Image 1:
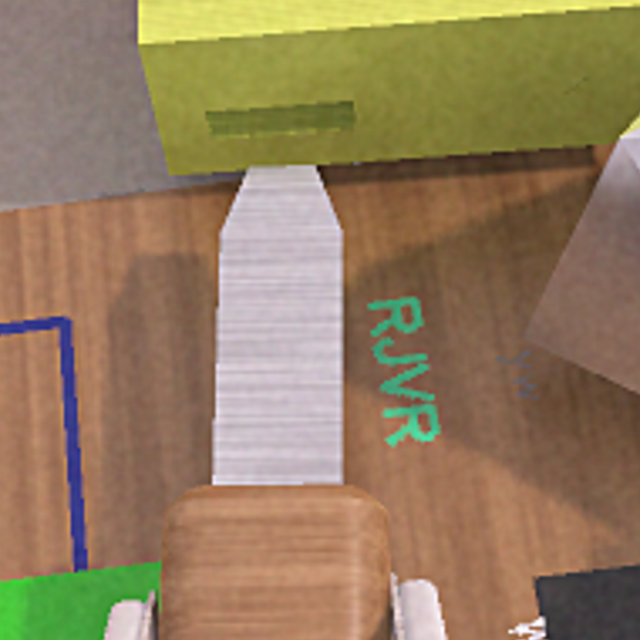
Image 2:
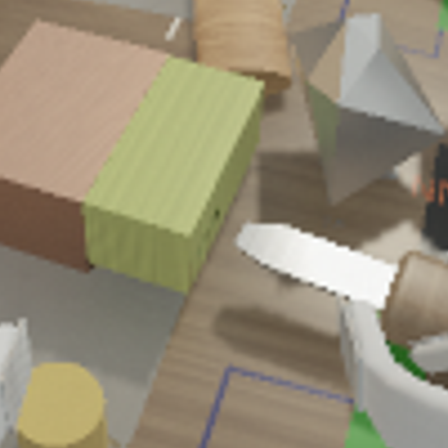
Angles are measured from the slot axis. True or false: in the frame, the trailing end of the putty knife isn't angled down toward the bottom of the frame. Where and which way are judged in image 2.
False

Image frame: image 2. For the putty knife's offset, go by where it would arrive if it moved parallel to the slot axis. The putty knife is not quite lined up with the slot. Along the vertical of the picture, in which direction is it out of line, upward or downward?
Upward

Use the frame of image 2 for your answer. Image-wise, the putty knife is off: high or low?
High

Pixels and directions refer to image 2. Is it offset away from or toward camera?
Toward
